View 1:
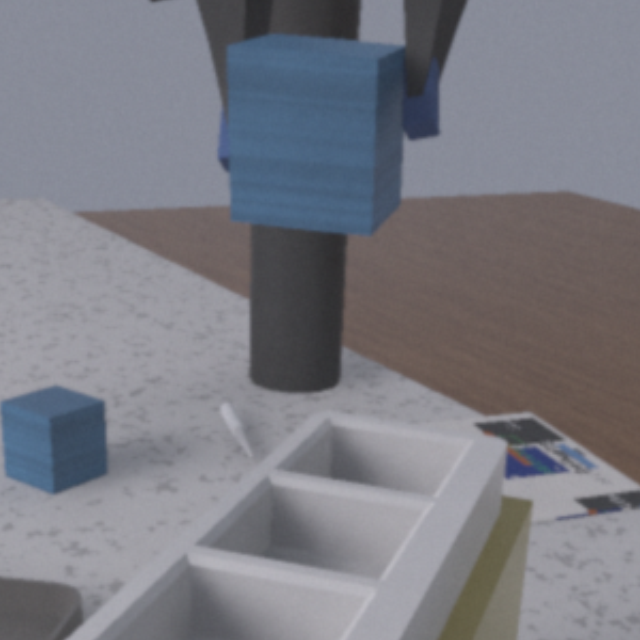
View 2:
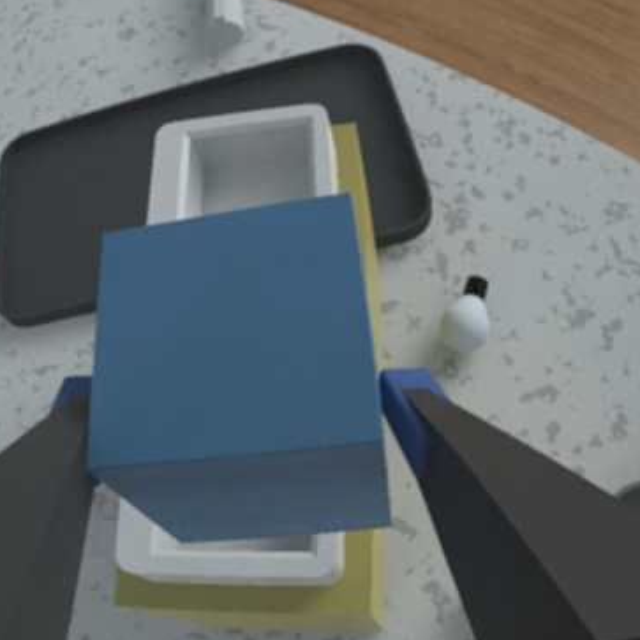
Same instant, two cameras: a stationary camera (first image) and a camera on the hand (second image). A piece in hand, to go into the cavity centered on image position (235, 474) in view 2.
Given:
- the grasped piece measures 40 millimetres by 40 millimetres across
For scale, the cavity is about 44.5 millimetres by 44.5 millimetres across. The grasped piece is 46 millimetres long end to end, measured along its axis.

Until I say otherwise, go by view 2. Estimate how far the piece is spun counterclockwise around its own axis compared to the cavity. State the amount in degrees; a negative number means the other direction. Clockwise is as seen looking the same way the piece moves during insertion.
4
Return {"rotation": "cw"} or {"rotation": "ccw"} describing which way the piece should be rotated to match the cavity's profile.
{"rotation": "cw"}
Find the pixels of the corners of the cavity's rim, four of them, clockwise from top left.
(168, 404), (313, 398), (310, 550), (156, 548)
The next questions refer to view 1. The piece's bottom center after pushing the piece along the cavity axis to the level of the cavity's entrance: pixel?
(311, 430)
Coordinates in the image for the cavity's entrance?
(379, 453)
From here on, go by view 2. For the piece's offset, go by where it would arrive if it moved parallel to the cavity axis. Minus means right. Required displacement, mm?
24.1 mm
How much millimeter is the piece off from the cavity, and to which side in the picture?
24.1 mm to the right
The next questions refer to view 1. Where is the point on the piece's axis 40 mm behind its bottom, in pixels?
(321, 68)
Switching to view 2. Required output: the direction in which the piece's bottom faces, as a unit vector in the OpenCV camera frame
[0.32, 0.44, 0.84]
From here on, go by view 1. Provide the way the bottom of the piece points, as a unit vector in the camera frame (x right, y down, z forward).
[-0.07, 0.90, 0.44]
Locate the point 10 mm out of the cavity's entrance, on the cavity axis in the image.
(380, 422)
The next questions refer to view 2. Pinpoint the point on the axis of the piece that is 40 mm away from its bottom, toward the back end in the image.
(235, 342)
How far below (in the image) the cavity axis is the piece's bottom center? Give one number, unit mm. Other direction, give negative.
12.2
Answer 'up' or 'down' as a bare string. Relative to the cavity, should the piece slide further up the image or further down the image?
up
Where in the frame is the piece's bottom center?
(281, 436)
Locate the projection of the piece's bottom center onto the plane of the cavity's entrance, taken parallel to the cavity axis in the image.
(321, 507)
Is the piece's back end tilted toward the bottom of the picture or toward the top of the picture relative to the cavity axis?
Up
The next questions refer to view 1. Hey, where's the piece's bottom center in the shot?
(319, 213)
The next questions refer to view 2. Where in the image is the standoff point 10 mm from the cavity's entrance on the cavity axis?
(227, 465)
